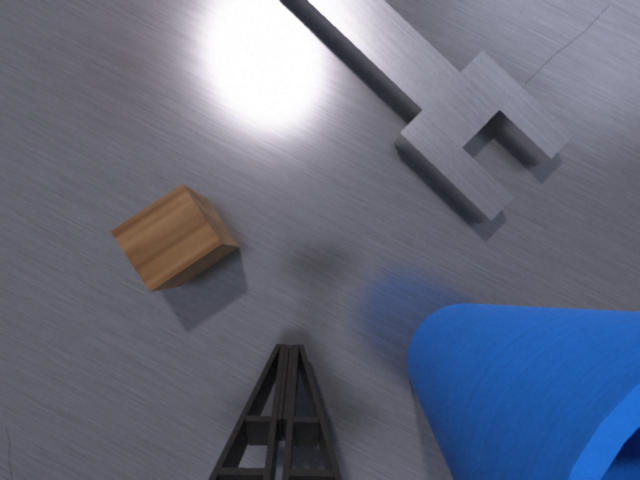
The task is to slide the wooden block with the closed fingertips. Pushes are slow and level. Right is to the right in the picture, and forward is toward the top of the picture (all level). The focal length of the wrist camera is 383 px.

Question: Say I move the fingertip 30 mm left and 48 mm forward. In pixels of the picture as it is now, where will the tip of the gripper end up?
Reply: (211, 225)

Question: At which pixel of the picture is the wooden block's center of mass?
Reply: (181, 239)

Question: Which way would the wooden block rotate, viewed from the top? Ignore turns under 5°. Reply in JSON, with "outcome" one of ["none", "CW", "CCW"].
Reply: {"outcome": "CCW"}

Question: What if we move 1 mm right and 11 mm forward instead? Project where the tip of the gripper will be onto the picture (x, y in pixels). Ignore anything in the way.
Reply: (293, 324)
